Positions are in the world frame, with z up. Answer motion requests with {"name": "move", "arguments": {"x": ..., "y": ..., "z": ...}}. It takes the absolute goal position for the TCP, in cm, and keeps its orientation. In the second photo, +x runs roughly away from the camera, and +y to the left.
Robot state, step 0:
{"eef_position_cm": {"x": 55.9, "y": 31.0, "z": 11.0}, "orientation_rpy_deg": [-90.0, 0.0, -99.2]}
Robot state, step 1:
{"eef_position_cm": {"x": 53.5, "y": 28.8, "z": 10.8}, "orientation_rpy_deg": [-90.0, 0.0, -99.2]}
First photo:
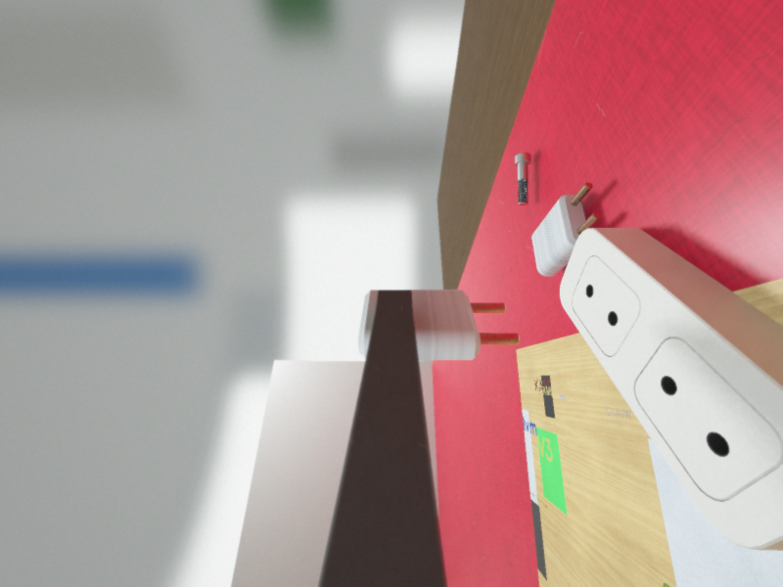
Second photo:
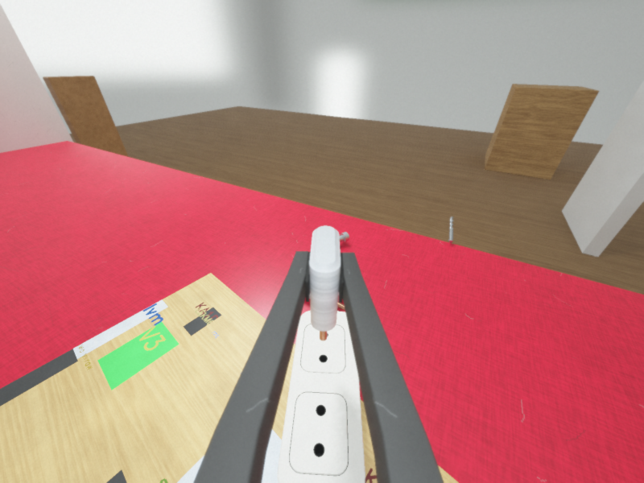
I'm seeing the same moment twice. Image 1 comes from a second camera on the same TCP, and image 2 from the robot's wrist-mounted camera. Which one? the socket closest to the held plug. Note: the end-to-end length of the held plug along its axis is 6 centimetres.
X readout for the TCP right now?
53.5 cm
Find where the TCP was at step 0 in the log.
{"x": 55.9, "y": 31.0, "z": 11.0}
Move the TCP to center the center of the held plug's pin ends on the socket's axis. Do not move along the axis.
{"name": "move", "arguments": {"x": 54.6, "y": 28.6, "z": 10.8}}
